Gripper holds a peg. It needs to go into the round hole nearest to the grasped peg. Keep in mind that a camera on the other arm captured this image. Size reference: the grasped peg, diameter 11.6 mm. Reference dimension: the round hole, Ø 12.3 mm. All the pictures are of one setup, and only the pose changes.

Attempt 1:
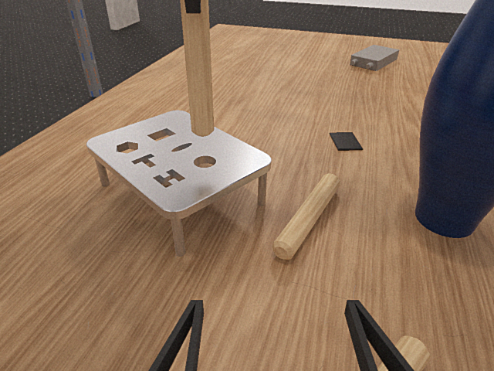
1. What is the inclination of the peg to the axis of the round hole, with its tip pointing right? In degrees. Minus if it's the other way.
0

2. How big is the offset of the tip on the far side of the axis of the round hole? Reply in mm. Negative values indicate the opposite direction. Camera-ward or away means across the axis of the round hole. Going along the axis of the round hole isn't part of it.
0.0

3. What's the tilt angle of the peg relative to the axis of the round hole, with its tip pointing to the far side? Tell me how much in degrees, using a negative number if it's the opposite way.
0

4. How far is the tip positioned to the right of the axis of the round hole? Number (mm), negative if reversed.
0.0
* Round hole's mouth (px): [204, 161]

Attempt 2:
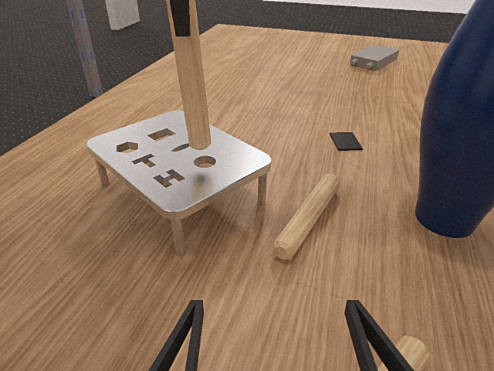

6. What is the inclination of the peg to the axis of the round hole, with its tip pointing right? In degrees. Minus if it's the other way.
3

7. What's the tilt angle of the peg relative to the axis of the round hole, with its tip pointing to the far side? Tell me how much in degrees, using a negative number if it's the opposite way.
3

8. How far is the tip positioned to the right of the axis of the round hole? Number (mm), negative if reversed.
-1.7
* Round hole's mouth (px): [204, 161]
